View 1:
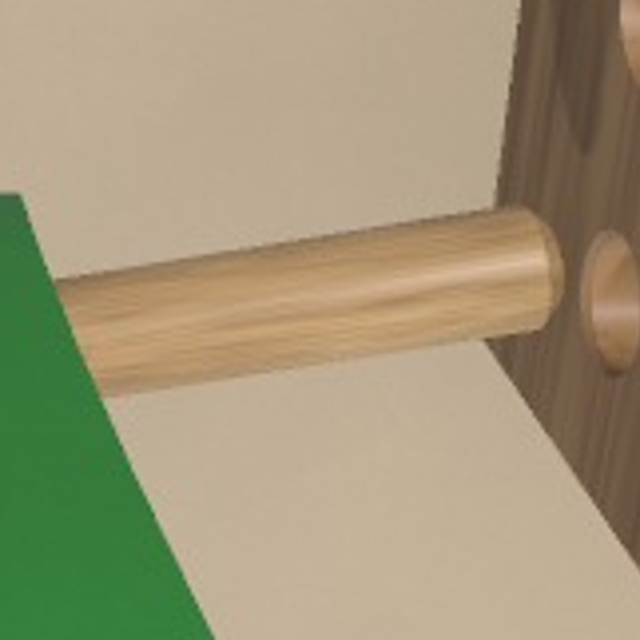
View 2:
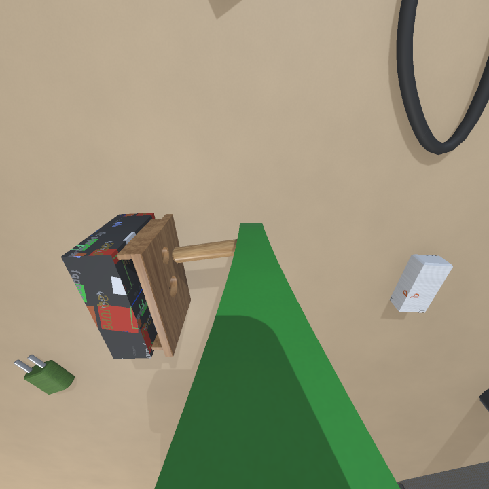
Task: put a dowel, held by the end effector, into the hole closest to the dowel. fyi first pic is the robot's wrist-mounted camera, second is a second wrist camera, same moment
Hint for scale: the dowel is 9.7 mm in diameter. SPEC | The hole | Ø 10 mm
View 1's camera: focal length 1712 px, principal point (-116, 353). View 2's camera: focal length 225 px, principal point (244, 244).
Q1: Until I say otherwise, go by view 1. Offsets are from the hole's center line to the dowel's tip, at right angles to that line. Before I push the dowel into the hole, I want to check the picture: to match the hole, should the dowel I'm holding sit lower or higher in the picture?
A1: lower
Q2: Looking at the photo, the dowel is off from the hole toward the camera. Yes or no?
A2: No
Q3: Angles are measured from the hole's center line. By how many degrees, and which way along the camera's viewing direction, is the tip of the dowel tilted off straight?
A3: 2° toward the camera
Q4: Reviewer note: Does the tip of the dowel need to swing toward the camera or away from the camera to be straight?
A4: The tip needs to swing 2° away from the camera.
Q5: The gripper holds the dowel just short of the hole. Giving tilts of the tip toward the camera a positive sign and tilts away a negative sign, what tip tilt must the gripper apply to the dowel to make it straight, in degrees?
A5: -2°
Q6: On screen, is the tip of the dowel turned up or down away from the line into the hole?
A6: up
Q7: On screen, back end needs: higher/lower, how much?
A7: Higher, 7°
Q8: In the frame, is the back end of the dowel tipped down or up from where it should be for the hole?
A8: down
